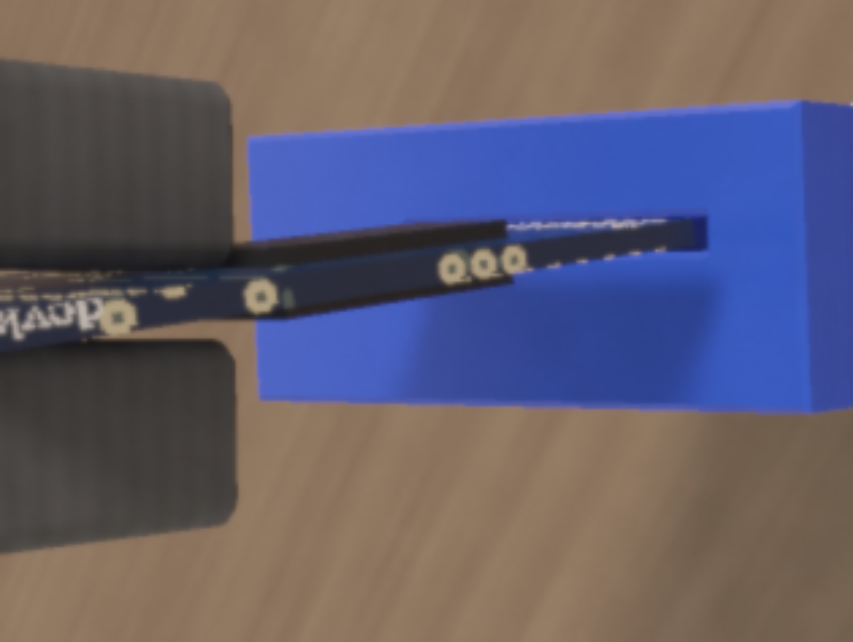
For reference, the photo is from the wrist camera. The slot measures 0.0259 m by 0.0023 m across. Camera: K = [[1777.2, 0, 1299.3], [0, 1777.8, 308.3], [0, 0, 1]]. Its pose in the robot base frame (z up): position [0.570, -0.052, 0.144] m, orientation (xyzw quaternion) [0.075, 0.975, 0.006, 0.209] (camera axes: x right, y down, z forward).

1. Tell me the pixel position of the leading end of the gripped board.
[541, 236]
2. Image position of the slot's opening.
[549, 237]
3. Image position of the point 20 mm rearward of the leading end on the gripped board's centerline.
[237, 276]
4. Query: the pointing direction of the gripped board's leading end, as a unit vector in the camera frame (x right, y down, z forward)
[0.41, -0.14, 0.90]
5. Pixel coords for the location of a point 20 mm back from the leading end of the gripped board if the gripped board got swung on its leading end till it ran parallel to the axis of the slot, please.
[237, 238]
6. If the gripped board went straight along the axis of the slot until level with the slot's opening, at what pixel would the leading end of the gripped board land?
[586, 235]
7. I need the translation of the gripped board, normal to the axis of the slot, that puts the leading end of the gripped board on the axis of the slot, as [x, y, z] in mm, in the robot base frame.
[3.2, -0.4, 0.0]
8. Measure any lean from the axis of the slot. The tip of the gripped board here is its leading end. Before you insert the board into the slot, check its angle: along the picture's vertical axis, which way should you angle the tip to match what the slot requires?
Down
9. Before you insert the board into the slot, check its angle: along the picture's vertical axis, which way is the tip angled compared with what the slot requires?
Up
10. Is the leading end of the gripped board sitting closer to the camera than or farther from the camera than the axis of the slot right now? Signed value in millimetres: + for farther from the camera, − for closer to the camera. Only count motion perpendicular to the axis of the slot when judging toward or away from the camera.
-3.2
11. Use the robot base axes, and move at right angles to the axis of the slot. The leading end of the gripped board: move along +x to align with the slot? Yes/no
yes
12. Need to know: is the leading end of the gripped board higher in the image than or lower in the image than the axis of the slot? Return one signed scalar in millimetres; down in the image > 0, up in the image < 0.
-0.1
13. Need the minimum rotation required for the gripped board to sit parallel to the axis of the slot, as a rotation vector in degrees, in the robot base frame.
[6, -2, 0]
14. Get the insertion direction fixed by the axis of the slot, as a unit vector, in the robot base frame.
[0.00, 0.00, -1.00]
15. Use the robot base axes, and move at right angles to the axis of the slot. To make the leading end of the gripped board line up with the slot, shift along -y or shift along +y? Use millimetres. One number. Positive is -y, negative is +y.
0.4
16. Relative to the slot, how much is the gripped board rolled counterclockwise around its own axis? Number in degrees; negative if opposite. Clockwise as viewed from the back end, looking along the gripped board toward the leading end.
0.0
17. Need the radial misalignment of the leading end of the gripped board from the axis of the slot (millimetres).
3.2
